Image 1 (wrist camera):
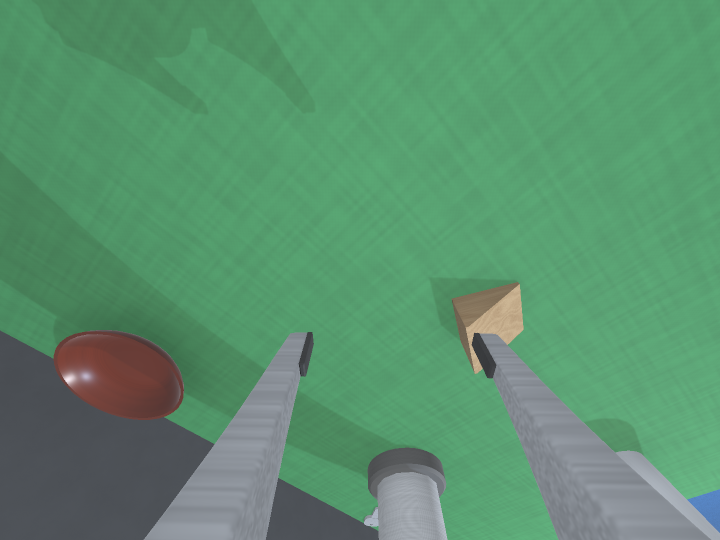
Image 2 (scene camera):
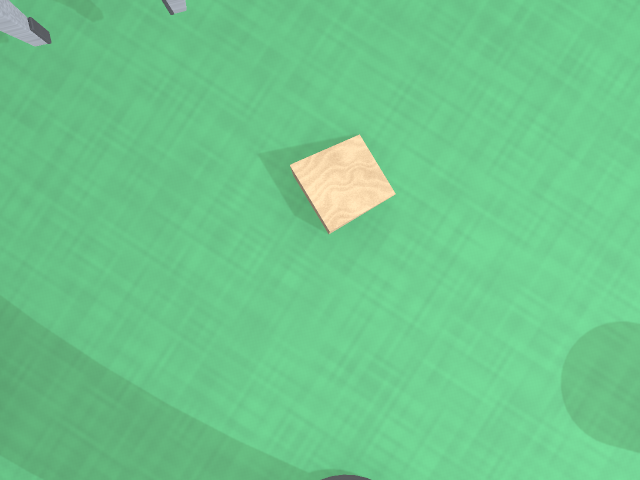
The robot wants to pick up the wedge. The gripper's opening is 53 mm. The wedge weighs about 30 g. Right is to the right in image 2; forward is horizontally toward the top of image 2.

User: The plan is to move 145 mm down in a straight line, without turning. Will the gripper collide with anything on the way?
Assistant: Yes
